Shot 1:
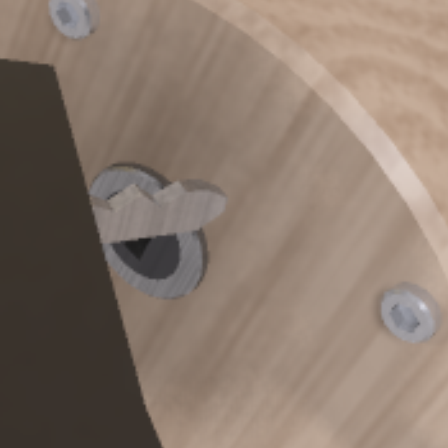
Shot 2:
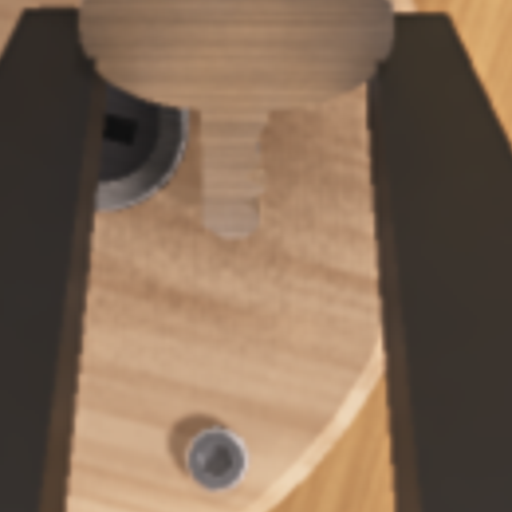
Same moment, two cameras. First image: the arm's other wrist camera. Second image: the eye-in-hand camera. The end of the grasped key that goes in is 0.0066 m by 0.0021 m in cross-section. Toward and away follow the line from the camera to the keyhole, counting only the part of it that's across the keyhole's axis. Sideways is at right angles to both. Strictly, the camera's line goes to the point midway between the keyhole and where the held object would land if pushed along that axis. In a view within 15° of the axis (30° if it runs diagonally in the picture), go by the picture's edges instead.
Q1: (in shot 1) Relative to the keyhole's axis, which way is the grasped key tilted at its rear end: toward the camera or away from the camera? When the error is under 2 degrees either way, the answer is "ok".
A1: away
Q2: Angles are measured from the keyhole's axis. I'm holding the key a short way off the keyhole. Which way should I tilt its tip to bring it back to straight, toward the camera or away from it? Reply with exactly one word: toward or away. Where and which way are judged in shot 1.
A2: away
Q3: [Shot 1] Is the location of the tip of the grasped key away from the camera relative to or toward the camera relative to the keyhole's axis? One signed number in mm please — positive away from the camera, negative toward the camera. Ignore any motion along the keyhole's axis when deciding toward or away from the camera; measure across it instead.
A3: -19
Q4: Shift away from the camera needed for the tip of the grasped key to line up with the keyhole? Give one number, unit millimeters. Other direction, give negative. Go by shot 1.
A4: 19
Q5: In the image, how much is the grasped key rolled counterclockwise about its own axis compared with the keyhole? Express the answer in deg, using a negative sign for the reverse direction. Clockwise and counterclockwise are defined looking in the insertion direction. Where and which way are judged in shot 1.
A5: 15
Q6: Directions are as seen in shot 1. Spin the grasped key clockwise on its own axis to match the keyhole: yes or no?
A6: yes
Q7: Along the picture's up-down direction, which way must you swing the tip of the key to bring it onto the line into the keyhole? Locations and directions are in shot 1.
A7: Upward
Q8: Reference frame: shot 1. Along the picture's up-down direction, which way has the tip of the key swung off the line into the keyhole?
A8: Downward
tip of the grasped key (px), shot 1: [221, 199]
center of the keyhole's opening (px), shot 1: [140, 235]
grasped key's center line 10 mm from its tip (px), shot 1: [144, 209]
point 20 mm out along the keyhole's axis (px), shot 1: [31, 313]
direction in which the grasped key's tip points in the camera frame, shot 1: [0.91, -0.10, 0.40]
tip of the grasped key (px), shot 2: [234, 229]
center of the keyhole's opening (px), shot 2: [103, 125]
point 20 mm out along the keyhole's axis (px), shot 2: [66, 110]
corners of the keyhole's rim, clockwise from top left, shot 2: [75, 104], [138, 120], [132, 146], [68, 130]
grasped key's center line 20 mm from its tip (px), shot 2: [235, 141]
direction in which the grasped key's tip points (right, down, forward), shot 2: [-0.03, 0.54, 0.84]
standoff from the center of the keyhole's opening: 2 mm
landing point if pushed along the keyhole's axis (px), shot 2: [236, 230]
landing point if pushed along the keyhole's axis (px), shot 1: [232, 191]
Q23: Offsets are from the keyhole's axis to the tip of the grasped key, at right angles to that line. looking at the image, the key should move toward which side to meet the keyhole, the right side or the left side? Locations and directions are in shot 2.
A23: the left side
